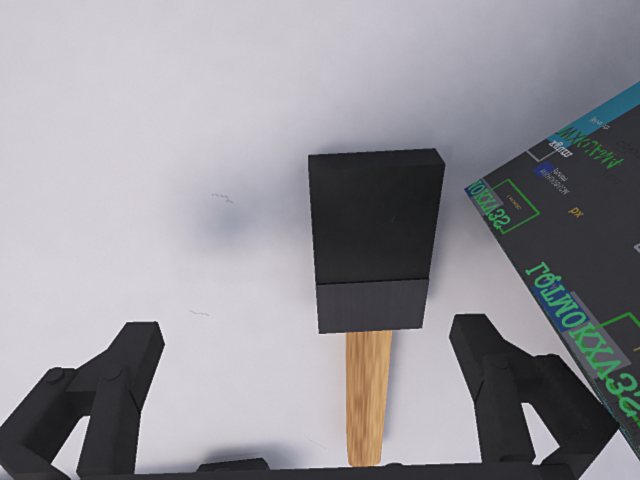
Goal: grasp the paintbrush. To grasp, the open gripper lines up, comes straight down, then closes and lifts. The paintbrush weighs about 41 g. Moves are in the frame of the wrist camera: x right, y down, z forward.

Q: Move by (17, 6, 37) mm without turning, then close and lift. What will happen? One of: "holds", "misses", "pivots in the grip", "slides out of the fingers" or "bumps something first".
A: holds

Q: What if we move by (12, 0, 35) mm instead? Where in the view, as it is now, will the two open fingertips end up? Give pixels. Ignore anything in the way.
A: (225, 313) and (452, 308)

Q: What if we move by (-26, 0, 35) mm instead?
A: (129, 313) and (359, 308)

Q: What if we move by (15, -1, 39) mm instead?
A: (234, 309) and (457, 304)

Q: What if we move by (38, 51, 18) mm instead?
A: (287, 461) and (539, 452)
